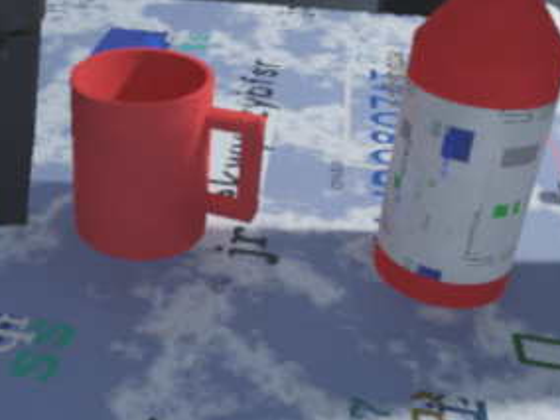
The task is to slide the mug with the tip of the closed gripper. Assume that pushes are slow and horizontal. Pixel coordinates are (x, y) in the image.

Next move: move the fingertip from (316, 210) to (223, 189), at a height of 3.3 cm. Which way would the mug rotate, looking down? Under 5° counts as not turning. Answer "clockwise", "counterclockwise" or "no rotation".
no rotation

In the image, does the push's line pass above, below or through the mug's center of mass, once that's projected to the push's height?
Through it

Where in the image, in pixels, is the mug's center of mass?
(151, 163)
